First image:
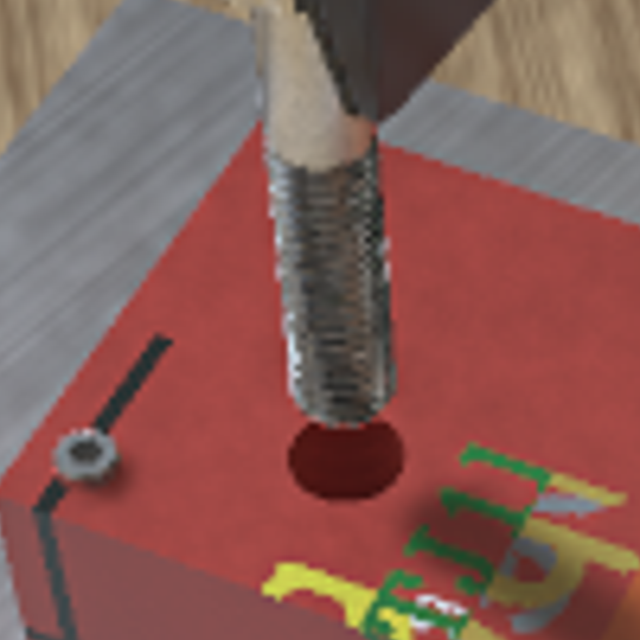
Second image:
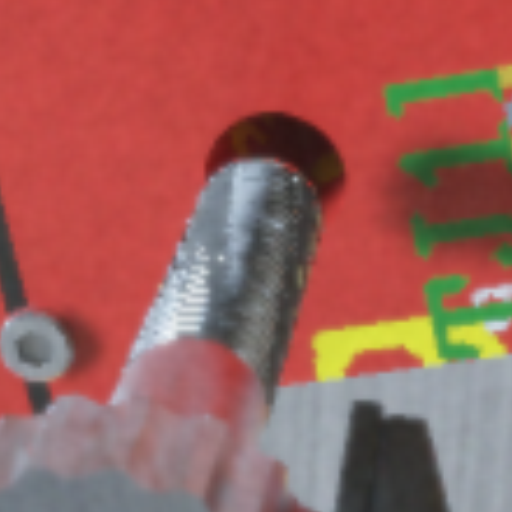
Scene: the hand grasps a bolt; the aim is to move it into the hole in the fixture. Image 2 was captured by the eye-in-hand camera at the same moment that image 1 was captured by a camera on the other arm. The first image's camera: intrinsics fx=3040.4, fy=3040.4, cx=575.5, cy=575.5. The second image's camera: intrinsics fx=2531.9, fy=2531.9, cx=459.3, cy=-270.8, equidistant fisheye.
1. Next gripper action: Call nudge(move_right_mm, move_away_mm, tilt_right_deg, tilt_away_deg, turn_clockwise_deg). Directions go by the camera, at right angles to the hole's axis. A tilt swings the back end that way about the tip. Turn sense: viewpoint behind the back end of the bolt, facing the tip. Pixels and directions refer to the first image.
nudge(-0.3, -0.3, 0, 0, 0)
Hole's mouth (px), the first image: (346, 456)
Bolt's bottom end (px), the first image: (345, 390)
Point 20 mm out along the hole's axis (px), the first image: (330, 280)
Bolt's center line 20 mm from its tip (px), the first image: (327, 205)
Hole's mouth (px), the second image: (275, 179)
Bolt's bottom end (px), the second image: (261, 215)
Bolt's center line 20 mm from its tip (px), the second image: (213, 347)
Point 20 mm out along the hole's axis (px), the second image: (231, 300)
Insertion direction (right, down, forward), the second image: [0.05, -0.17, 0.98]
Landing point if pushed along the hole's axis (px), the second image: (276, 173)
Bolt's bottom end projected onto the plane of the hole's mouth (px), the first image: (350, 453)
